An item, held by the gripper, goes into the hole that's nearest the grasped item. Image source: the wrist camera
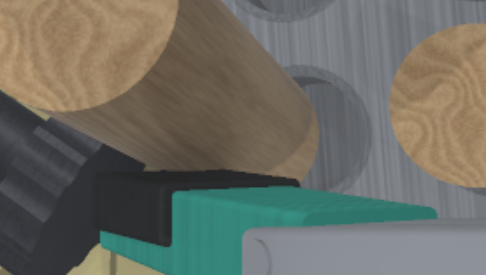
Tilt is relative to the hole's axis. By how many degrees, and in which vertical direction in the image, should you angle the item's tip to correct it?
8° up
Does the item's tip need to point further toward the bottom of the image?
No
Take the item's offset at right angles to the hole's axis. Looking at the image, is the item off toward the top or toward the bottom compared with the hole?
It's off toward the bottom of the image.
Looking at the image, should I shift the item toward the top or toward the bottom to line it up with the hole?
Shift it toward the top of the image.
